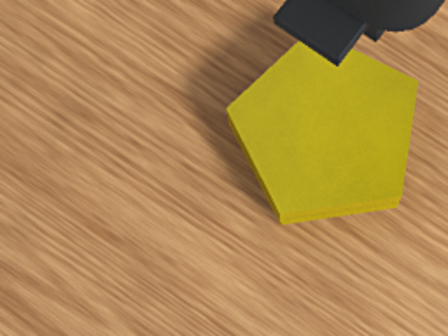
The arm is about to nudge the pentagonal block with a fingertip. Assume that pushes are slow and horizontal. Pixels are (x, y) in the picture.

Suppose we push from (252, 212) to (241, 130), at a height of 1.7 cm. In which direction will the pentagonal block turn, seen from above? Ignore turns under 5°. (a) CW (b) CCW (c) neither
a
